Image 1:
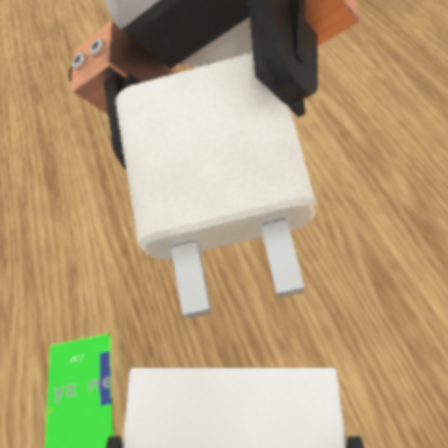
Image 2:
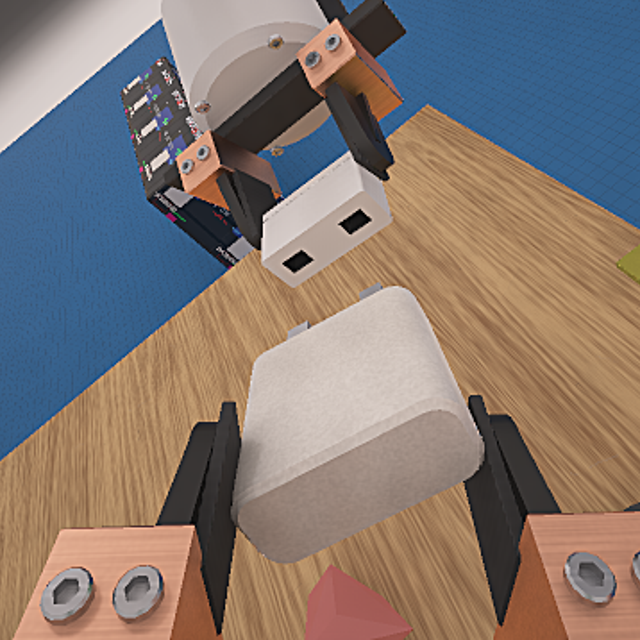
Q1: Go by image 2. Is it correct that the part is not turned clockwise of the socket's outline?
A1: No
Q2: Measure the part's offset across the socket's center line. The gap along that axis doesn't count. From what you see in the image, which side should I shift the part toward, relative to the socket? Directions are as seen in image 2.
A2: The left
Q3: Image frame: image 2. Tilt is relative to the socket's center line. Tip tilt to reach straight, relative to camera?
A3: 19° toward the camera.
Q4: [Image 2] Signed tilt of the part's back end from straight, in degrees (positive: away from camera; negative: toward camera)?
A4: -19°
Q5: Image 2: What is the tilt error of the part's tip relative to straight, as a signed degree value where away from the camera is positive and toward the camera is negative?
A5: +19°
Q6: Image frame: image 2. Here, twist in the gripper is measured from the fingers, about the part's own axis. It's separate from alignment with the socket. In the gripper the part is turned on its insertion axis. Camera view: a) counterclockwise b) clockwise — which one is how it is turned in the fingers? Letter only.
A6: a
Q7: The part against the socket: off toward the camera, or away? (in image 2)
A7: away
